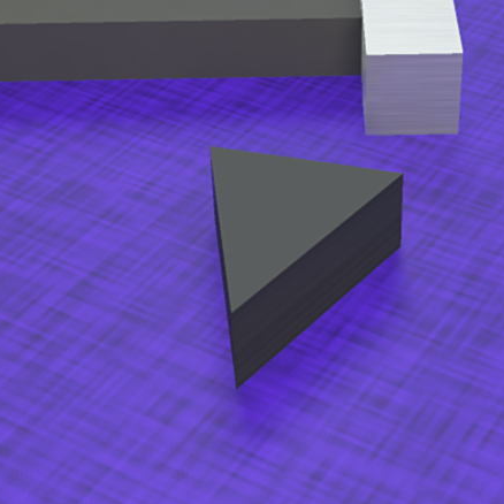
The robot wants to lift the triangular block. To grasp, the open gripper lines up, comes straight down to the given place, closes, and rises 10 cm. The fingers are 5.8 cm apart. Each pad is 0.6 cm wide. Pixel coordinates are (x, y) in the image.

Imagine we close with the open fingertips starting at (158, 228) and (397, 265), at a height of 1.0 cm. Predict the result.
It's held firmly, and lifts cleanly.
